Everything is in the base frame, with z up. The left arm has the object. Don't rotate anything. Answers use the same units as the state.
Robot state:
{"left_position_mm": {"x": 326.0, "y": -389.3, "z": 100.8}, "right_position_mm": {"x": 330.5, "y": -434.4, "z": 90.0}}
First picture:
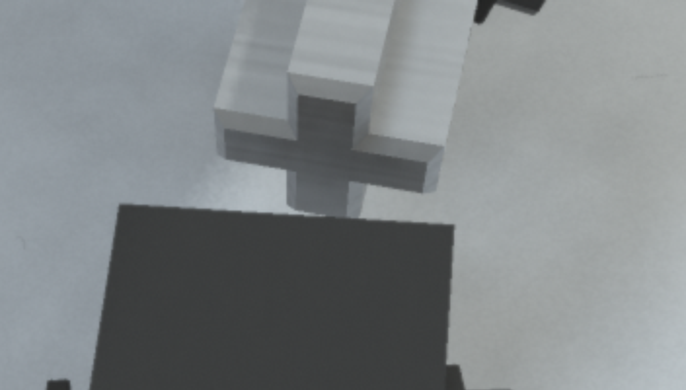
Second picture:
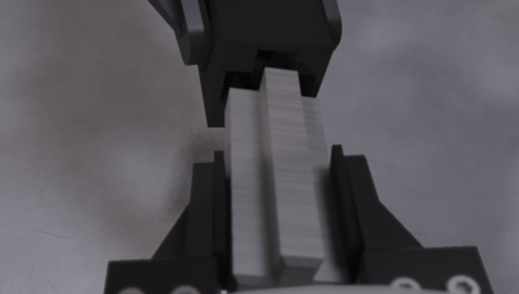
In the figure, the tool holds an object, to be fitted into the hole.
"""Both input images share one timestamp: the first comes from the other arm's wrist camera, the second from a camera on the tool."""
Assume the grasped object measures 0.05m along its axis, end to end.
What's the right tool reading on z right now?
90.0 mm
